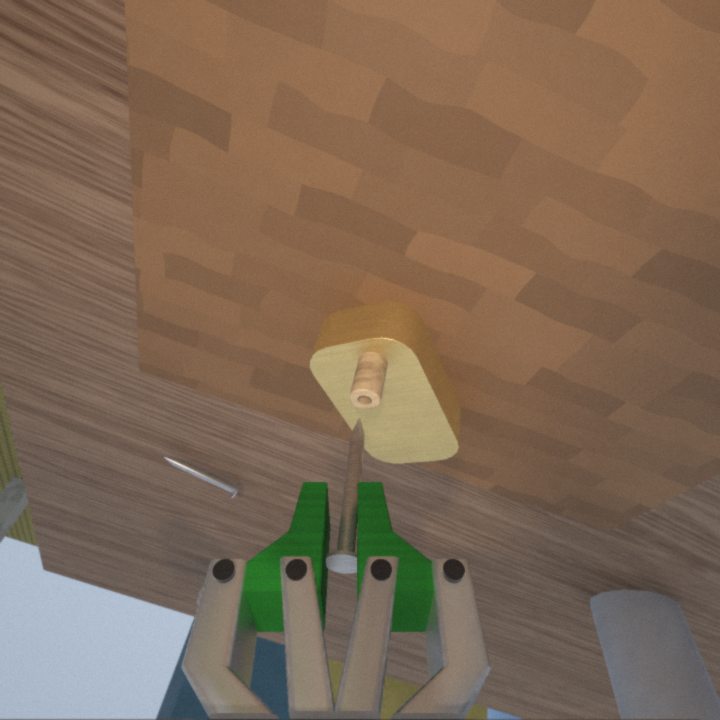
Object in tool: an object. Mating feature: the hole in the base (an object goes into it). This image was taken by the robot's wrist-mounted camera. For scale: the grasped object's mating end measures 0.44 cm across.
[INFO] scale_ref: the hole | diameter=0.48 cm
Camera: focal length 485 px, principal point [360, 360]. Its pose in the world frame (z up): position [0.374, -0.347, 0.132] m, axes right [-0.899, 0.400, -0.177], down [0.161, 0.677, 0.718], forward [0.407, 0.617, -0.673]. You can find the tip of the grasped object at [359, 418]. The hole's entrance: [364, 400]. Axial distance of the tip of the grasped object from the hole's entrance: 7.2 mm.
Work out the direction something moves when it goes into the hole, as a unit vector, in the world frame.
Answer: [0.00, 0.00, -1.00]
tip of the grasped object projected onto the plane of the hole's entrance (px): [363, 400]
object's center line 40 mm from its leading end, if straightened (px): [331, 544]
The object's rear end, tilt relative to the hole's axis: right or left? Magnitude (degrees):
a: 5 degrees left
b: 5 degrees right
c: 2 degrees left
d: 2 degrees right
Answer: b
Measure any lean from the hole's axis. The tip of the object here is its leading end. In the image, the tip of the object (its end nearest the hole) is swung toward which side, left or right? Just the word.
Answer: left
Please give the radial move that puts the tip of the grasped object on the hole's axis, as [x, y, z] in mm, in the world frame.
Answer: [-0.5, -0.2, 0.0]
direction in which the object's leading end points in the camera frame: [0.08, -0.66, 0.75]
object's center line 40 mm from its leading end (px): [346, 539]
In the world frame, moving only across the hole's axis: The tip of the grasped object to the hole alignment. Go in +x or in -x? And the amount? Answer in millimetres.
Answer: -x, 1 mm
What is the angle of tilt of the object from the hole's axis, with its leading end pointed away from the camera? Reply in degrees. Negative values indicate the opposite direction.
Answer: 6
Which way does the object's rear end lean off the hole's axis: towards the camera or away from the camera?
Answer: towards
